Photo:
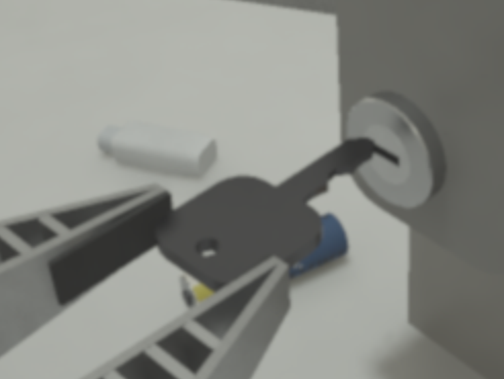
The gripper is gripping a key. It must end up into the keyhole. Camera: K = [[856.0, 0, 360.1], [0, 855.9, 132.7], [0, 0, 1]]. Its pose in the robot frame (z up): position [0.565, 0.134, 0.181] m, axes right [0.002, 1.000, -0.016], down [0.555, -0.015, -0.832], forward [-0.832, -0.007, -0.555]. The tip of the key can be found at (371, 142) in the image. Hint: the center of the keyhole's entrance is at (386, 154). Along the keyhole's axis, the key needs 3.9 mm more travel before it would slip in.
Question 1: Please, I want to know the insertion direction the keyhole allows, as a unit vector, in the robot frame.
[-0.69, 0.72, 0.00]
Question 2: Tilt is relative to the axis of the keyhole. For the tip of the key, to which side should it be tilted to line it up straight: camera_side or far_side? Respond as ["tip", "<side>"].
["tip", "camera_side"]
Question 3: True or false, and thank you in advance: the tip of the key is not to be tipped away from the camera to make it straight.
True
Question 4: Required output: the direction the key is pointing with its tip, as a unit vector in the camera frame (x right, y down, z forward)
[0.64, -0.42, 0.64]
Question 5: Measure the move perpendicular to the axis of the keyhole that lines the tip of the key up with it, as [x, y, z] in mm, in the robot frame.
[0.2, 0.2, -4.7]
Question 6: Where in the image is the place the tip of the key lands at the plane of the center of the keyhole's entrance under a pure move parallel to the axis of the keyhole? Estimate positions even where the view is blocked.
(385, 134)
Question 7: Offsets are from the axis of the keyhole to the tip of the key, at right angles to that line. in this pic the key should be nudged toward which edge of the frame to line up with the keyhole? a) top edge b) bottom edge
b
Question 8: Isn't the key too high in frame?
Yes
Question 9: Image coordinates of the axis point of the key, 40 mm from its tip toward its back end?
(214, 249)
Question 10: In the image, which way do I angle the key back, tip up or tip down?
Tip down
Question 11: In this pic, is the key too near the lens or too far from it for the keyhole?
Too near
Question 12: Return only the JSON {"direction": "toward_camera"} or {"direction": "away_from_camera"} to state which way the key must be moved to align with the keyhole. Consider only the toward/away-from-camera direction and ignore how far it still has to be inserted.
{"direction": "away_from_camera"}
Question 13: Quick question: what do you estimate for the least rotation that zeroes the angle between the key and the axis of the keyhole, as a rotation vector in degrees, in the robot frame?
[0, 0, -6]
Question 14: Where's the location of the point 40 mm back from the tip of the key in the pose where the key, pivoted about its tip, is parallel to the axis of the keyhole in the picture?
(198, 240)
